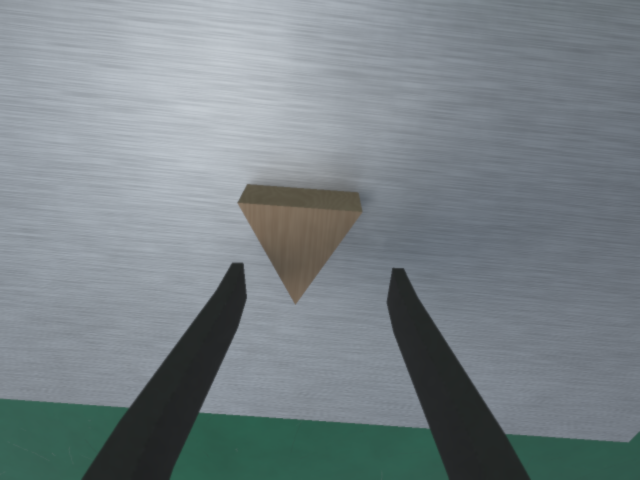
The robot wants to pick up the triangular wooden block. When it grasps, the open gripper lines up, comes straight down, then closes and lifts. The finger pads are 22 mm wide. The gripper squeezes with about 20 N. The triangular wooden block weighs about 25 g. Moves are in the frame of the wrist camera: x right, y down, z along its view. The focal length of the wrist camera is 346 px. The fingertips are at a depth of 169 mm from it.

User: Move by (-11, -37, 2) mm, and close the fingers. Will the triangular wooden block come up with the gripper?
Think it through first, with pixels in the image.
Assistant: Open fingertips: (222, 204) and (365, 209)
Their height above the table: 15 mm
Way in: clear.
The fingers overlap it by 8 mm from their tips.
Width at the pads: 58 mm
Once gripped, the pads press on it head-on.
Weight: about 25 g
Center of mass: (299, 232), 15 mm horizontally from the middle of where it's gripped
The pads can hold that.
Answer: Yes.
